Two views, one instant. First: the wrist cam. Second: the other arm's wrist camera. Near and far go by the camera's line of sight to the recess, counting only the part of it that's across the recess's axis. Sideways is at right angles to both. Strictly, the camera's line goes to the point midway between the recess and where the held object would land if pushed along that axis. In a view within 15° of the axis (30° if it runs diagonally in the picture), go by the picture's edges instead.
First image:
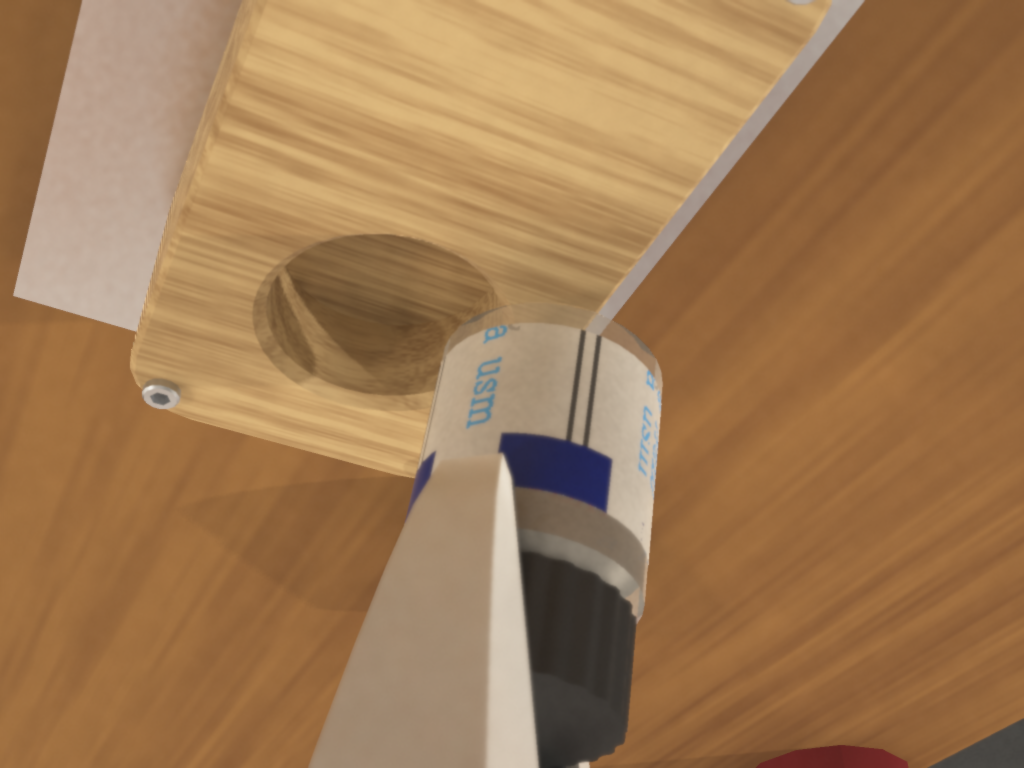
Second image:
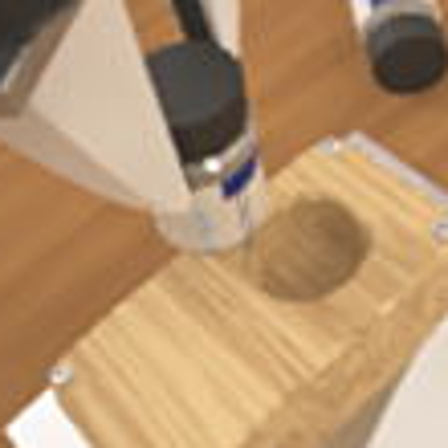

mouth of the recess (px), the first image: (384, 329)
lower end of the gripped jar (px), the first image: (553, 364)
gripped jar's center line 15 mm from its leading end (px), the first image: (537, 465)
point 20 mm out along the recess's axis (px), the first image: (373, 454)
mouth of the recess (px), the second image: (304, 244)
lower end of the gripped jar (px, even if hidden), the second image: (213, 216)
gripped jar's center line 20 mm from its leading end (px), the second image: (200, 162)
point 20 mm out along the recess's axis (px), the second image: (285, 192)
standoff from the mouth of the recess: 8.7 mm
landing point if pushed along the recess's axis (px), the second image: (223, 237)
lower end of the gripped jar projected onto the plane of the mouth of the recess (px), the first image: (551, 312)
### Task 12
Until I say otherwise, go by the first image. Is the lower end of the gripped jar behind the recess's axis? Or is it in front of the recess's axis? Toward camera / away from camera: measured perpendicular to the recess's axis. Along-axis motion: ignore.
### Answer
in front
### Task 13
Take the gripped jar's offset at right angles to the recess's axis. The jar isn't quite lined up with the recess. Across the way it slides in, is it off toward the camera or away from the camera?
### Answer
toward
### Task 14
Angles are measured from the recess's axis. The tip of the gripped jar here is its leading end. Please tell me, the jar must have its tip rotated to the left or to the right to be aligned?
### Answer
To the left.
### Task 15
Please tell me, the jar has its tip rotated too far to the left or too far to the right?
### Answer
Too far to the right.
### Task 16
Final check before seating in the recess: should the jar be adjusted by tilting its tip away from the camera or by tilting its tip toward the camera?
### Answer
It should be adjusted by tilting its tip 3° away from the camera.
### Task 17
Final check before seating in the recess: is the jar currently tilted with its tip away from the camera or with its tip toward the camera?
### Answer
It is tilted with its tip 3° toward the camera.
